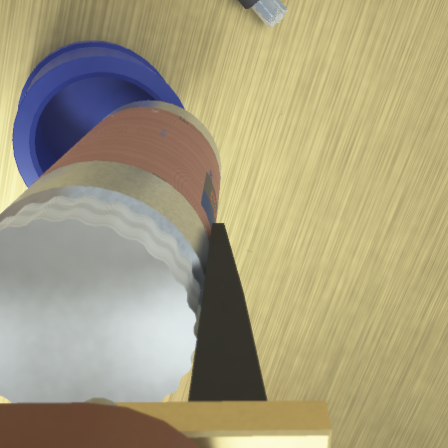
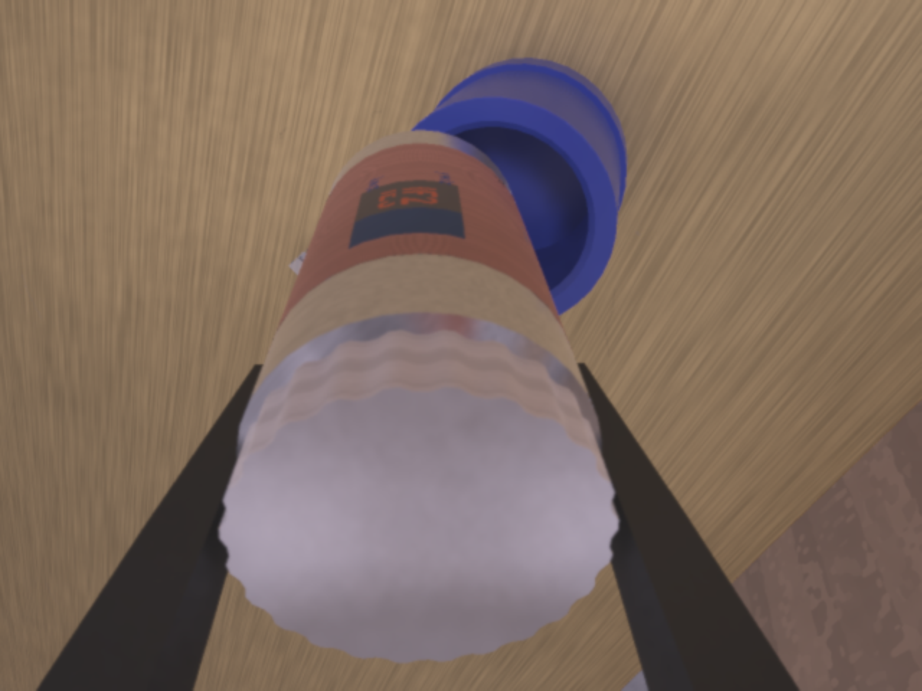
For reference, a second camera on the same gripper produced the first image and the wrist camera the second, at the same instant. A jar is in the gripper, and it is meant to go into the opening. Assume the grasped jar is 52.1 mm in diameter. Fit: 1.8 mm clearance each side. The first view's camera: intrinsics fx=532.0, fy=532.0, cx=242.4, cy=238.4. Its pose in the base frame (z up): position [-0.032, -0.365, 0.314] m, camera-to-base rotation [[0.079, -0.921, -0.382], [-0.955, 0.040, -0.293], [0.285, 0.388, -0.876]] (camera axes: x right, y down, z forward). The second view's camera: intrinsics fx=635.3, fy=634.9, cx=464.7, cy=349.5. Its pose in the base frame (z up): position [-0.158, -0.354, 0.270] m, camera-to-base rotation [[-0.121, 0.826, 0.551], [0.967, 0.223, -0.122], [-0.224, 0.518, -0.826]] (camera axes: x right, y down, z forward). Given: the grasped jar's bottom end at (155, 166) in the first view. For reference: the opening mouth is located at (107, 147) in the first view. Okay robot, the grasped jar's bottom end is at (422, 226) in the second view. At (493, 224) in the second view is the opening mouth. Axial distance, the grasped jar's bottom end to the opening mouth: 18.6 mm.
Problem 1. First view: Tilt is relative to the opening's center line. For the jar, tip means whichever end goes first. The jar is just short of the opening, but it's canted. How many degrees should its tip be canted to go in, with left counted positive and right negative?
+16°
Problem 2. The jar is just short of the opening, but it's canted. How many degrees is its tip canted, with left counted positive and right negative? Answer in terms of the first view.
-16°
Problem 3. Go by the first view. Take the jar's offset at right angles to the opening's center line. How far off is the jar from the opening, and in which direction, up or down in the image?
4.4 mm down
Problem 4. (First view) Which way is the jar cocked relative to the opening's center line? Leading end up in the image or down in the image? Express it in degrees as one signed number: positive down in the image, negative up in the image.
-1
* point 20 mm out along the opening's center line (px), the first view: (110, 160)
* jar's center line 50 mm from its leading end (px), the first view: (131, 215)
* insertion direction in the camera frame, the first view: [-0.28, -0.39, 0.88]
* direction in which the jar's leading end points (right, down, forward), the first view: [0.00, -0.42, 0.91]
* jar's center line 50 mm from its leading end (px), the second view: (422, 312)
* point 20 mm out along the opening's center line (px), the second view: (479, 250)
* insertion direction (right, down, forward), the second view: [0.22, -0.52, 0.83]
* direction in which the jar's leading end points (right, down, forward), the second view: [-0.06, -0.53, 0.85]
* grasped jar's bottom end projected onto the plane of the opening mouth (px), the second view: (439, 203)
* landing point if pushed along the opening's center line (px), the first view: (148, 155)
